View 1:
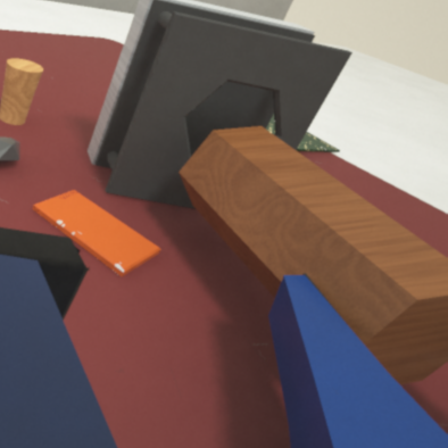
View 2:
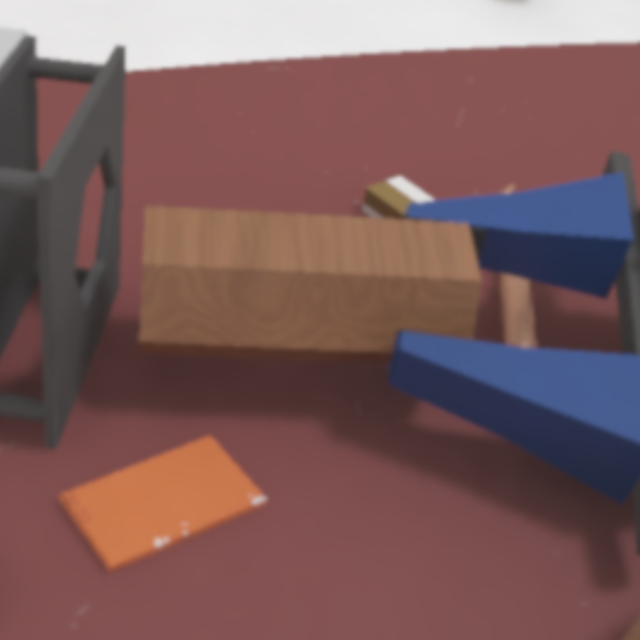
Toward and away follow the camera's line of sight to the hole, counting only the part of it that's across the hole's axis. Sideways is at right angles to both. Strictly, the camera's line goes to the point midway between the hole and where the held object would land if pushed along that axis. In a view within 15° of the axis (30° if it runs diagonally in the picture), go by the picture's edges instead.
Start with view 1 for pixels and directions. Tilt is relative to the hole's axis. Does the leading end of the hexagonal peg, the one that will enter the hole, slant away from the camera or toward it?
toward

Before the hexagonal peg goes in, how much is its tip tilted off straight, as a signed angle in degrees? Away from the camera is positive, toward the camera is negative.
-8.9°

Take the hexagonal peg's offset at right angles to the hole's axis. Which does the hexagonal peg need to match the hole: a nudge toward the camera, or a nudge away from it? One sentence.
It needs a nudge toward the camera.

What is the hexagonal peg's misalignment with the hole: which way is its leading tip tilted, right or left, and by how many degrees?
Left, 5.2 degrees

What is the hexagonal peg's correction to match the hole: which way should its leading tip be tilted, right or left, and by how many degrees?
Right, 5.2 degrees

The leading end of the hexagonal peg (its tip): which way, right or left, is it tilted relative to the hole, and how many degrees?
Left, 5.2°

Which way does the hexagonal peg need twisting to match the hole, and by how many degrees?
Clockwise, 11.9°

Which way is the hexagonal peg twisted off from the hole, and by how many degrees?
Counterclockwise, 11.9°

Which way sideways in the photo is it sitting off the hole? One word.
left

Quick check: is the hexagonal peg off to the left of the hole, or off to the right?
It's off to the left.

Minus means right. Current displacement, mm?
10.5 mm
